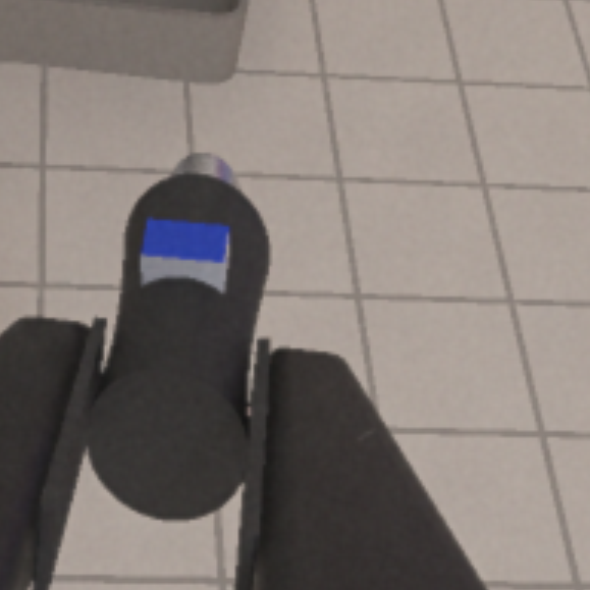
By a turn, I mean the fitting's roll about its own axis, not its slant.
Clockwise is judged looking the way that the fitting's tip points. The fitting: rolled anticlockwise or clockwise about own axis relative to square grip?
anticlockwise
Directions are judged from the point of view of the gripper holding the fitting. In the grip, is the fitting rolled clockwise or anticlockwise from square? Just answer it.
anticlockwise
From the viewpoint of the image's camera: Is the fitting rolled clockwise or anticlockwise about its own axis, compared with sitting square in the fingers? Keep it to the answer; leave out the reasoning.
anticlockwise
